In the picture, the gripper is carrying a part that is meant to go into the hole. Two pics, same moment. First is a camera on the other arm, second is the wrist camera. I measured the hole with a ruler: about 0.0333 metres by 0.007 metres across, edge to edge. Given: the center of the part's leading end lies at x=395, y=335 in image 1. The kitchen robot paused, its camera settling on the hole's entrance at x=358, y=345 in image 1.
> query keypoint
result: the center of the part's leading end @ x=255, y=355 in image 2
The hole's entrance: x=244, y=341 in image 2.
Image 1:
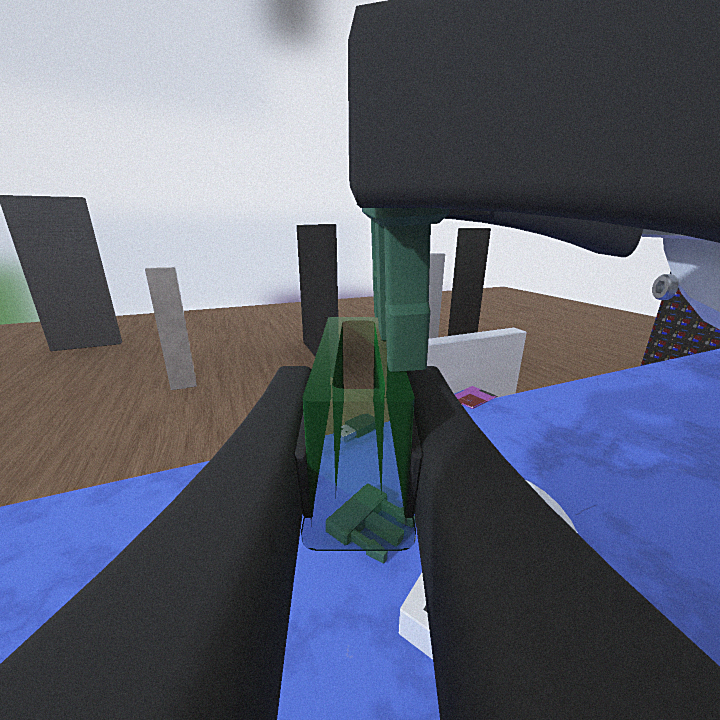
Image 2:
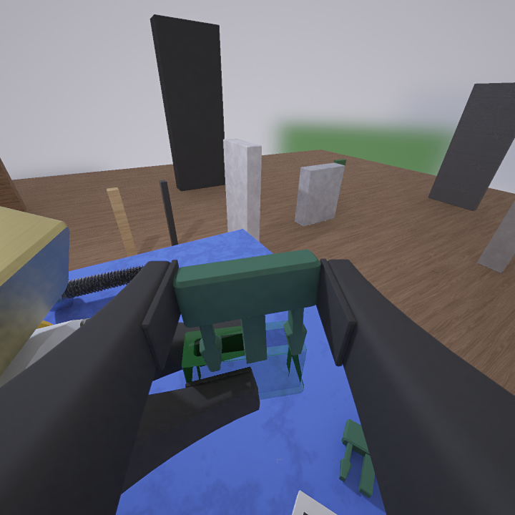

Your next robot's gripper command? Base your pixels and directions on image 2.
Swing the part's tail end 3.4 deg right and 2.8 deg towards the camera, pivoting on its leading end. Shift the part 3.6 mm left and 6.2 mm away from the camera. Then push it straight in.
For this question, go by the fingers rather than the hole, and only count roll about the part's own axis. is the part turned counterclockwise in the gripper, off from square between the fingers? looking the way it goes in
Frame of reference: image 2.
yes
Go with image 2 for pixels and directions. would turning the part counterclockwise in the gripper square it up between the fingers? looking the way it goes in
no
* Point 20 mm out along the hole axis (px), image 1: x=358, y=222
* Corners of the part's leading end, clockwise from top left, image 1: x=374, y=313, x=399, y=311, x=427, y=369, x=389, y=371
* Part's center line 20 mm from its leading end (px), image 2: x=251, y=307
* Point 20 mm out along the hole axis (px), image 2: x=243, y=296
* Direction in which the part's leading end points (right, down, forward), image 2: [0.05, 0.86, 0.50]
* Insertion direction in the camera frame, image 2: [-0.01, 0.84, 0.54]
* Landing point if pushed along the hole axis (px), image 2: x=255, y=357
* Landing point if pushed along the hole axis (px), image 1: x=395, y=340
